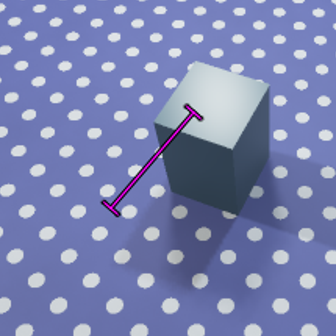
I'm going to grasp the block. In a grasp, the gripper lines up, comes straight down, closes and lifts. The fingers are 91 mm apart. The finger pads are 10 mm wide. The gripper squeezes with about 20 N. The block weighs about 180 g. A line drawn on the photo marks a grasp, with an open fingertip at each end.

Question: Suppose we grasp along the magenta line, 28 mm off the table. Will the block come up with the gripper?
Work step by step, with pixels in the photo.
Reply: Open fingertips: (110, 208) and (193, 112)
Way in: a finger hits the block at (191, 66).
Answer: No
